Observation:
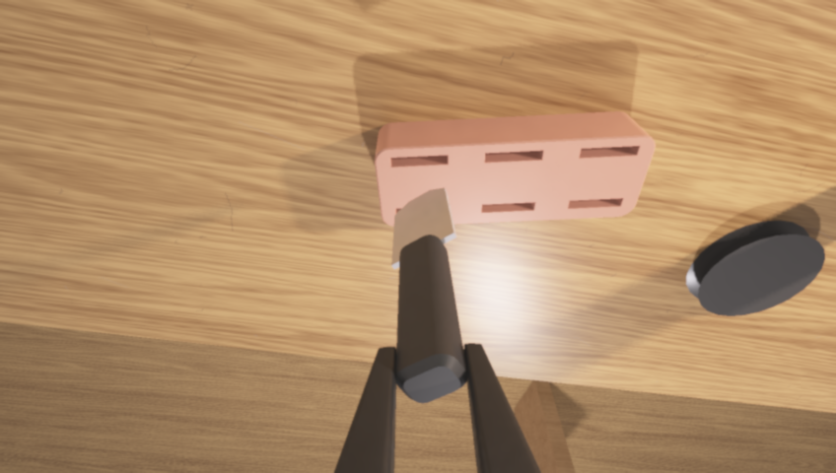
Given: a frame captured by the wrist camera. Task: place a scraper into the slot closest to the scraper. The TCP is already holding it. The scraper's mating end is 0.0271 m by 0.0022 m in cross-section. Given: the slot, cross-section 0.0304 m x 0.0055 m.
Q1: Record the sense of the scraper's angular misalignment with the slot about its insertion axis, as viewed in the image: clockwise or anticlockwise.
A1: anticlockwise
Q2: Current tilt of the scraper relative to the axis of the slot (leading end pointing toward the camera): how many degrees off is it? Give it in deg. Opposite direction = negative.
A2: -10
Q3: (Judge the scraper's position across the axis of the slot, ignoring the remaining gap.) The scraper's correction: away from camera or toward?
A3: Toward the camera.
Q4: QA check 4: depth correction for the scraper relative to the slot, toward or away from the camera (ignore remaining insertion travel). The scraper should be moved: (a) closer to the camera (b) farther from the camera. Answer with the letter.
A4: a
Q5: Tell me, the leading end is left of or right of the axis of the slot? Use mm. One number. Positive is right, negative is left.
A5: -0.2
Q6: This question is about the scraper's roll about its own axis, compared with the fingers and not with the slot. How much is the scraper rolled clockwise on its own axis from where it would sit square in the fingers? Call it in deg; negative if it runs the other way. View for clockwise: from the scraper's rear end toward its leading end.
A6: -28
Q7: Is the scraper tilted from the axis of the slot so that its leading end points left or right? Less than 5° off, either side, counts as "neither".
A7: neither
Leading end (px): (419, 196)
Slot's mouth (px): (419, 161)
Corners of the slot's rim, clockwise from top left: (390, 157), (447, 155), (447, 164), (391, 167)
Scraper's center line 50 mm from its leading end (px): (423, 249)
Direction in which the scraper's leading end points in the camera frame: [-0.02, -0.49, 0.87]
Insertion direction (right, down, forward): [-0.01, -0.62, 0.78]
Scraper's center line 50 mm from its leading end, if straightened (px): (422, 267)
